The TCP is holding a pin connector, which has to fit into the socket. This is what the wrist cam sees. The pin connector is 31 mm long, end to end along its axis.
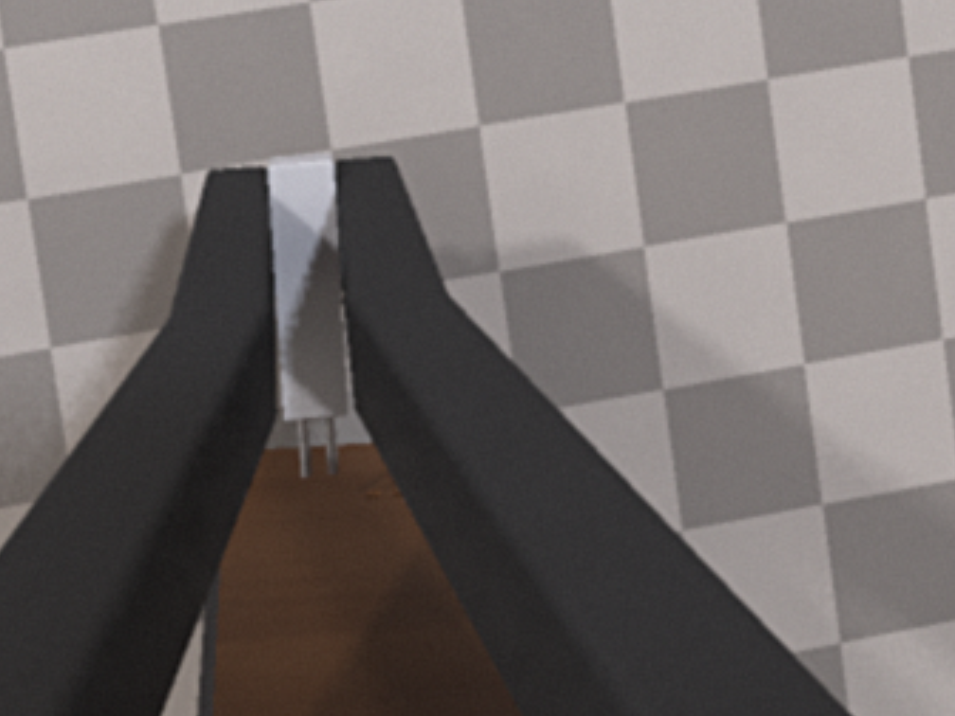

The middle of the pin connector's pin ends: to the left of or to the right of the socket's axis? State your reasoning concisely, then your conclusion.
Tip at [320, 473], socket at [386, 494]
Gap along the axis ≈ 4.4 mm
Pushed straight in, it lands at [321, 519]
Its miss has a component of 65.6 px to the left
Scale that way ≈ 10.29 px/mm
Offset = 65.6 / 10.29 = 6.4 mm
Answer: left

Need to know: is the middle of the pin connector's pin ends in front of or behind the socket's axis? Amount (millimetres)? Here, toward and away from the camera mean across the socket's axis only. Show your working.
Tip at [320, 473], socket at [386, 494]
Gap along the axis ≈ 4.4 mm
Pushed straight in, it lands at [321, 519]
Its miss has a component of 22.0 px toward the viewer
Scale that way ≈ 4.45 px/mm
Offset = 22.0 / 4.45 = 4.9 mm
Answer: in front, 4.9 mm

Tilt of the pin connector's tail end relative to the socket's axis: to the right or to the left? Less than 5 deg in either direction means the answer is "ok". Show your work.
Tip at [320, 473]
30 mm back along its center line: [300, 164]
If it were straight, that would be at [312, 162]
The difference has a component of 11.9 px to the left
At about 10.61 px/mm, that's 11.9 / 10.61 = 1.1 mm
Its tail end leans asin(1.1 / 30) = 2° that way, so its tip points to the right
Answer: ok

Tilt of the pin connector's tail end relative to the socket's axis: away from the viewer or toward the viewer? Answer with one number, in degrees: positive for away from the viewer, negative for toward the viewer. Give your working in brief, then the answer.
If it were straight, the pin connector would be seen about 67° from end-on
It's seen about 66° from end-on
Its tail end leans 67 - 66 = 1° toward the viewer, so its tip points away from the viewer
Answer: -1

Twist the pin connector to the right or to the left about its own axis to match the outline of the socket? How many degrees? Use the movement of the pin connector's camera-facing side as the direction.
Can't tell exactly from this view: somewhere between 8 deg left and 28 deg right. A closer look or another angle would help.
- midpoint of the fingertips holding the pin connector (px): [304, 213]
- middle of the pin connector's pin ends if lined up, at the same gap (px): [385, 450]
